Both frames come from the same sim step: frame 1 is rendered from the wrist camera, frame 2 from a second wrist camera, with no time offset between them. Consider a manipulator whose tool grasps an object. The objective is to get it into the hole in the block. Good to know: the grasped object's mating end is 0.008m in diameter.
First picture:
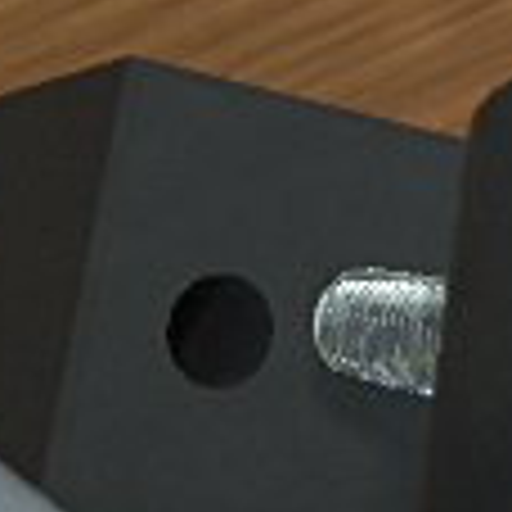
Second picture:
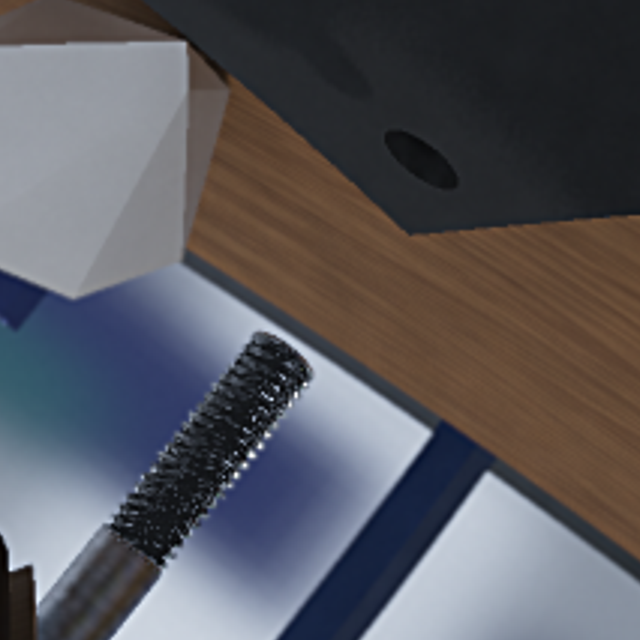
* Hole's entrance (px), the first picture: [220, 331]
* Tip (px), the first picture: [359, 322]
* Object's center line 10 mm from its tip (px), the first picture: [429, 334]
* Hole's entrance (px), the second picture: [421, 160]
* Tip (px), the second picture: [285, 354]
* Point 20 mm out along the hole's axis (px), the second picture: [313, 305]
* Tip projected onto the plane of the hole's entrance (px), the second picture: [426, 165]
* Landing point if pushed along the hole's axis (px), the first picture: [211, 328]
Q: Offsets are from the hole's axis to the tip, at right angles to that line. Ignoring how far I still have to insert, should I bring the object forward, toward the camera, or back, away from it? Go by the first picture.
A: I should bring it back.
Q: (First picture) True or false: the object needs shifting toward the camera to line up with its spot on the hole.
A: False
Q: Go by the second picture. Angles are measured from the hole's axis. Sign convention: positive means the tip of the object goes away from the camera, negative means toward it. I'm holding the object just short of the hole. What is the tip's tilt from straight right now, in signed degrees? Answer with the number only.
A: 6
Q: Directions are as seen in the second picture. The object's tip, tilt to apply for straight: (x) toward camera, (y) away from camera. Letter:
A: x
